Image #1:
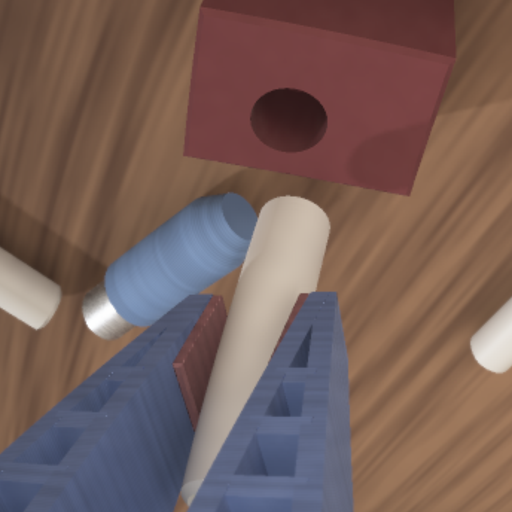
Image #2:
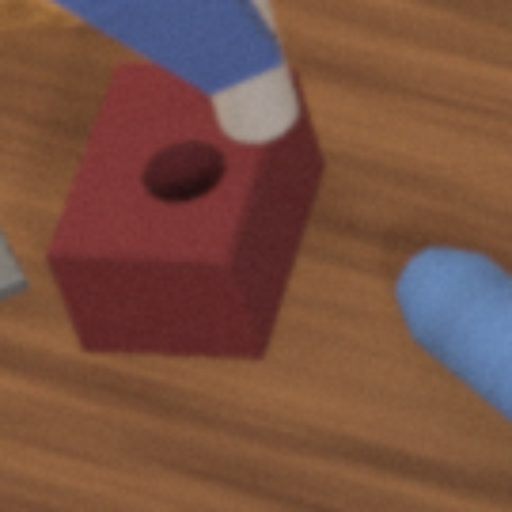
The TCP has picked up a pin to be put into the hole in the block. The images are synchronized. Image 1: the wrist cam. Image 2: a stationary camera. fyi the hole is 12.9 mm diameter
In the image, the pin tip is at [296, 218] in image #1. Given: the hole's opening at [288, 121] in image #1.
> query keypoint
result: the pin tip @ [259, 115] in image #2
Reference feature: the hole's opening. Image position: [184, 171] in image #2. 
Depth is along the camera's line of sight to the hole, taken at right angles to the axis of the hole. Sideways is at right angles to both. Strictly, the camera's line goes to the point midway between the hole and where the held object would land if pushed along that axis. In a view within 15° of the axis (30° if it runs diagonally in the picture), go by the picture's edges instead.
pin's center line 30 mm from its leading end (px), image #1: [256, 364]
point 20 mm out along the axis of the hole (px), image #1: [272, 200]
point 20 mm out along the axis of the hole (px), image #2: [153, 82]
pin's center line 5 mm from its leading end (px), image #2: [253, 95]
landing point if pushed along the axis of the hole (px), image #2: [271, 154]
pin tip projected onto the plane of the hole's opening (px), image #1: [301, 184]
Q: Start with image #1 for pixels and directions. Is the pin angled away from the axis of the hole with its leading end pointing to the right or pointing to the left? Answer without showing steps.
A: right
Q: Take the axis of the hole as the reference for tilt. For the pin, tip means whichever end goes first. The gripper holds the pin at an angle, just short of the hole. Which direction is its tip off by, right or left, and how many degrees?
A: Right, 5 degrees
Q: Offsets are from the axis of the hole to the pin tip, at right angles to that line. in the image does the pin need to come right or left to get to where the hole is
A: left
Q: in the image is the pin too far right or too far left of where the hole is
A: too far right
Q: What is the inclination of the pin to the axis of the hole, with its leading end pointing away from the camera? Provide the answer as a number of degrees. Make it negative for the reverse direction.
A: -3
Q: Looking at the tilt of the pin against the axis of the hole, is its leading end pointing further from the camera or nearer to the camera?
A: nearer
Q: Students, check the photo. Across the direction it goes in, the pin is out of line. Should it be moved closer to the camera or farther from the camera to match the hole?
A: Closer
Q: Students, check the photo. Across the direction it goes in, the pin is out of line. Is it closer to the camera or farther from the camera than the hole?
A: Farther
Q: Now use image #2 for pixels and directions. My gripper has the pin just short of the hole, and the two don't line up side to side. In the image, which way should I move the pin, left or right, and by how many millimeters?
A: Left, 13 mm
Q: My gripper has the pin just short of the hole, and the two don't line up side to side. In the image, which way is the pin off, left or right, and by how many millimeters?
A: Right, 13 mm
